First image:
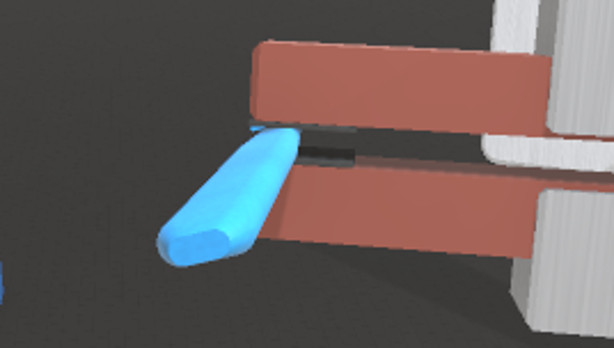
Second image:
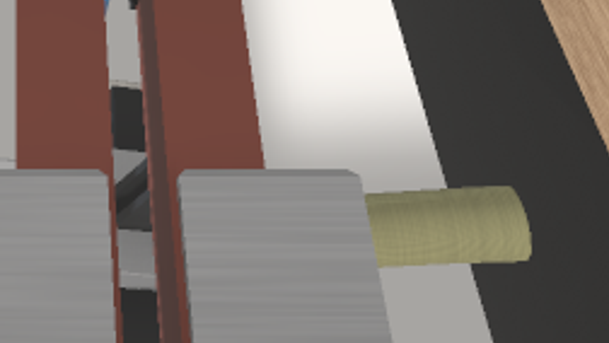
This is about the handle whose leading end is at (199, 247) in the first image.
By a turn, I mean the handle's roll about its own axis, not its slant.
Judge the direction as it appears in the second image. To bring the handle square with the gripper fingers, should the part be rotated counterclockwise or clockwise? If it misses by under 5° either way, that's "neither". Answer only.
Counterclockwise
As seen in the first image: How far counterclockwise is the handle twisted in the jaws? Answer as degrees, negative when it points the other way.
18
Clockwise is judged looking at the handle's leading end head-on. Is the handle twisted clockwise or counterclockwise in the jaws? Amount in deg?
Counterclockwise, 18°
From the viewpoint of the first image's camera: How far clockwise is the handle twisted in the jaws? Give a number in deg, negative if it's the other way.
-18
